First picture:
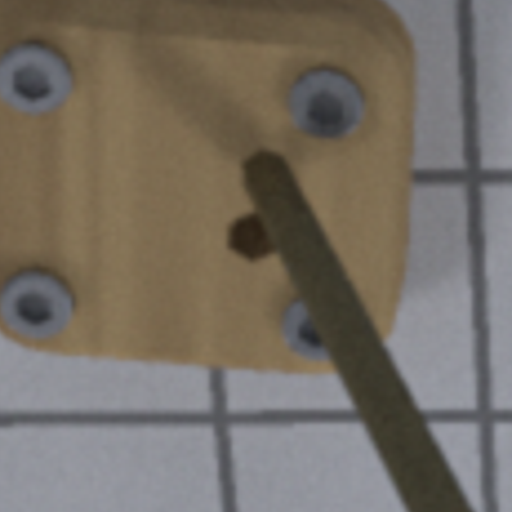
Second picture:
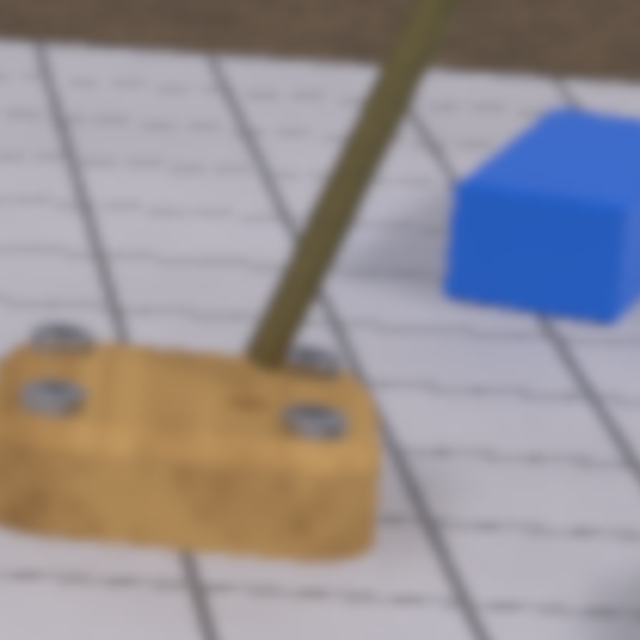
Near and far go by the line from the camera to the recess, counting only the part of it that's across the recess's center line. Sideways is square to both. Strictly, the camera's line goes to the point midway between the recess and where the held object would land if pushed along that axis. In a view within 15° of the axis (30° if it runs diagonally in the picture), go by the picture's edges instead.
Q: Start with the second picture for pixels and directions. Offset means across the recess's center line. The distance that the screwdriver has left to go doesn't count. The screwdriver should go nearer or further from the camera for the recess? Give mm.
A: Nearer, 6 mm.
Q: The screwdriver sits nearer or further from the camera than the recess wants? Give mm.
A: Further, 6 mm.
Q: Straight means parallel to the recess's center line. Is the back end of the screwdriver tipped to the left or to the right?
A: right
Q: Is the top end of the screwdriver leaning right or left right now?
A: Right
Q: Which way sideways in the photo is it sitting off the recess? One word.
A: right
